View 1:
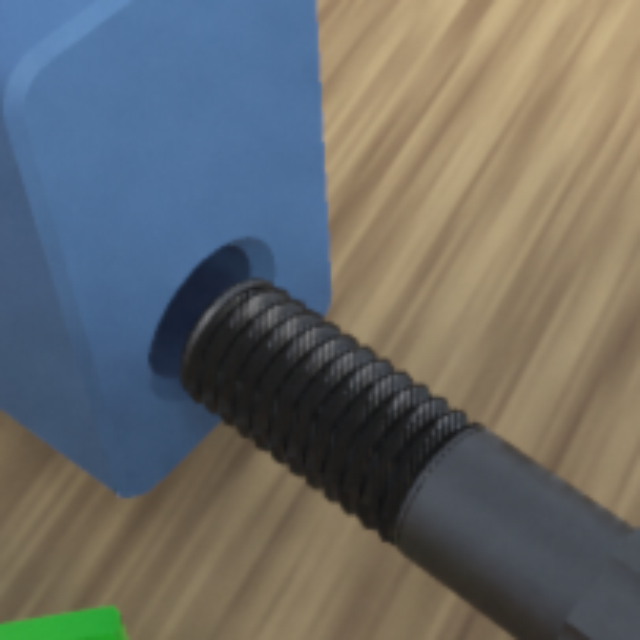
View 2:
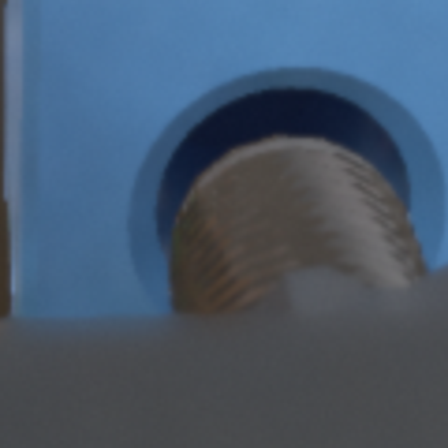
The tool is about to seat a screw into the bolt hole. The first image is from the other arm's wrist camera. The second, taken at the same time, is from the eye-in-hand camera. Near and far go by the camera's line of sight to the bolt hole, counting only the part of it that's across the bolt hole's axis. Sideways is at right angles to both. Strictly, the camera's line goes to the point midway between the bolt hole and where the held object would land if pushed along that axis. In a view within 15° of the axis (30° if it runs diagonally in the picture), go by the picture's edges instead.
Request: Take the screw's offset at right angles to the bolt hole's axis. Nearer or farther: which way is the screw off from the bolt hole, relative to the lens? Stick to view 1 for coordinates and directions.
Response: Farther

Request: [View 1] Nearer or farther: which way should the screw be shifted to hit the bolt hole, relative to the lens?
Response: Nearer

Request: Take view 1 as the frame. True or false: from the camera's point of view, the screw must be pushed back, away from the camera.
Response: False

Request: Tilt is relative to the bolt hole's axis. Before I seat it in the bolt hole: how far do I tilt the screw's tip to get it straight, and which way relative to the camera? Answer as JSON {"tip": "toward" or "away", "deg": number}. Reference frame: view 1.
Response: {"tip": "toward", "deg": 3}

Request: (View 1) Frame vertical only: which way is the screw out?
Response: Toward the bottom

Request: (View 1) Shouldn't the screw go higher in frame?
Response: Yes

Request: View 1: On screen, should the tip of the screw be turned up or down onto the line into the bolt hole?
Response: down

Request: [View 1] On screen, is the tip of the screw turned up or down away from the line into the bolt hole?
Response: up

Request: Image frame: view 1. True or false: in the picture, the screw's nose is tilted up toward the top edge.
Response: True
